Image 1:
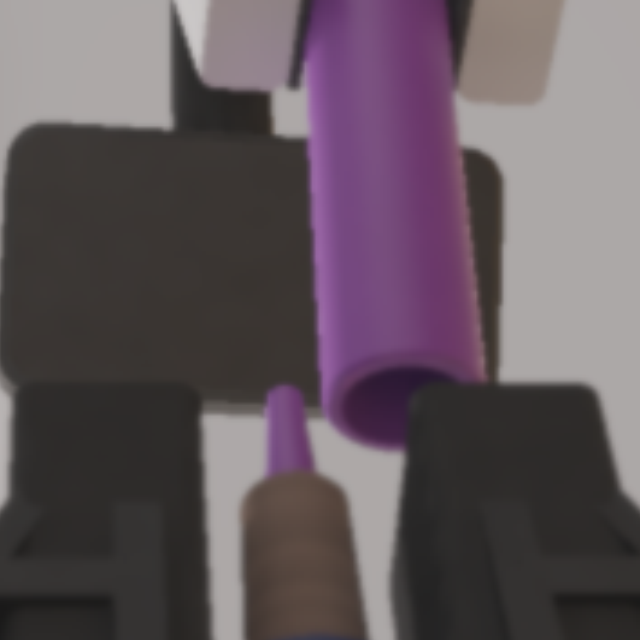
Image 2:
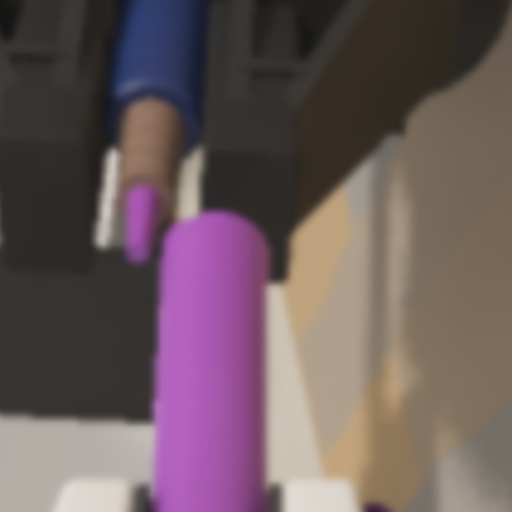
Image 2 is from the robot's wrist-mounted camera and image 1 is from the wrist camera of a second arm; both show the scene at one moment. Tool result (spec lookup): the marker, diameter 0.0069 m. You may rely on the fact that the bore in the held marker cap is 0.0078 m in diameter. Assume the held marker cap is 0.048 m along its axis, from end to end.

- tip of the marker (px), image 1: [284, 398]
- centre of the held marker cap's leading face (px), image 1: [405, 406]
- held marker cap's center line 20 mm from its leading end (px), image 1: [386, 164]
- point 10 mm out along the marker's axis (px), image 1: [274, 289]
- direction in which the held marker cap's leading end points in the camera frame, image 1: [-0.01, 0.77, -0.63]
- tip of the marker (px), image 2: [137, 253]
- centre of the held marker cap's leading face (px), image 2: [215, 249]
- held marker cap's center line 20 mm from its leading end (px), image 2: [212, 413]
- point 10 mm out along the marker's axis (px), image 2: [130, 317]
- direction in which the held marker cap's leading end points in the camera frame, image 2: [-0.02, -0.83, 0.55]
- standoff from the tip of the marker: 2.3 mm
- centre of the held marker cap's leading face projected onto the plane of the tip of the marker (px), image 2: [216, 235]
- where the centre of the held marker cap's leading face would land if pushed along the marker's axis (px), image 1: [409, 432]
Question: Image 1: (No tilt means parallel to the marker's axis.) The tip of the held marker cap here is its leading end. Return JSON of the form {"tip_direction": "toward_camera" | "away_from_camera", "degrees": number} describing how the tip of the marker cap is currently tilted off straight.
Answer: {"tip_direction": "away_from_camera", "degrees": 9}
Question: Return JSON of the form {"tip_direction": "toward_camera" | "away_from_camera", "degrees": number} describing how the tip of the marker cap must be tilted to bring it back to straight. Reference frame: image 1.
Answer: {"tip_direction": "toward_camera", "degrees": 9}
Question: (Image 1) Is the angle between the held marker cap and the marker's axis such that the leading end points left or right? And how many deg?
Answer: 3 deg left
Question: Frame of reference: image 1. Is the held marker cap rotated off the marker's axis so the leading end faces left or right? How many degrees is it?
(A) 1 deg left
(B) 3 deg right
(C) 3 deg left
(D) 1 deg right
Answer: C
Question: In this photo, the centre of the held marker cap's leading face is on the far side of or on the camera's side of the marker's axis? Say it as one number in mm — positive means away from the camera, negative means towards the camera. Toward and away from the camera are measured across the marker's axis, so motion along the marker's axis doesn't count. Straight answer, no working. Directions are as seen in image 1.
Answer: 3.9
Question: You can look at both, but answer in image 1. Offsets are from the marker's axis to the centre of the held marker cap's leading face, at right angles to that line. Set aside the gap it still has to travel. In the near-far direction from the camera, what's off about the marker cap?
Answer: It's too far from the camera.
